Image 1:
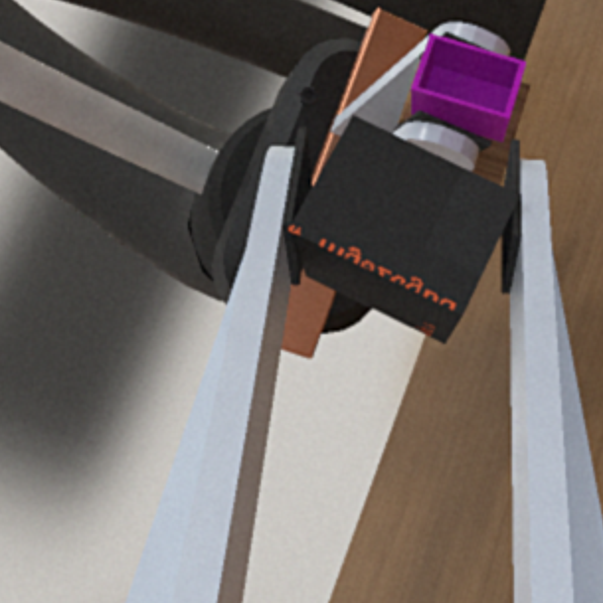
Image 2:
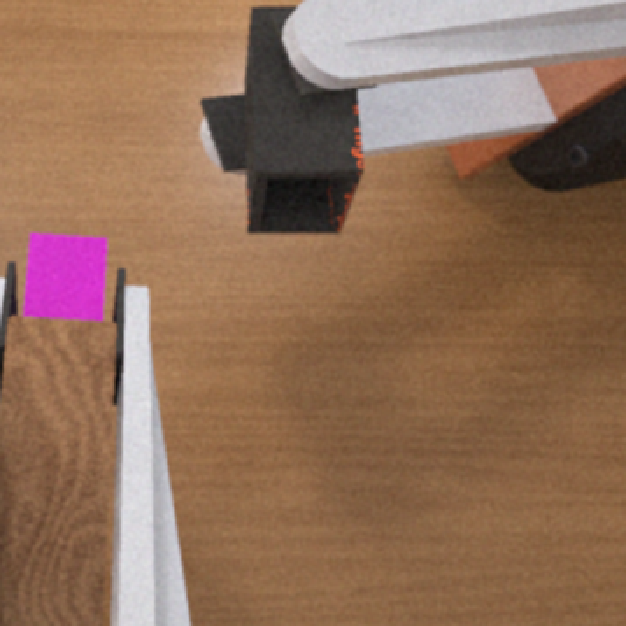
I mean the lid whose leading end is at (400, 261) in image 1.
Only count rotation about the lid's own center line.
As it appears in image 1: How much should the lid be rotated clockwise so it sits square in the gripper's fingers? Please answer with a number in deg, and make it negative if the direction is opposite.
-23.2

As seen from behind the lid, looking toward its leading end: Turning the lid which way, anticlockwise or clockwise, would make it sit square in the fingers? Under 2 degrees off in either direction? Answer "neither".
anticlockwise

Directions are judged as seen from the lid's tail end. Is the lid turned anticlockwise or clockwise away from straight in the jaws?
clockwise

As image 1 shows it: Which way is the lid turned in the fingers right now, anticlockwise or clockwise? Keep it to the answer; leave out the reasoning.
clockwise
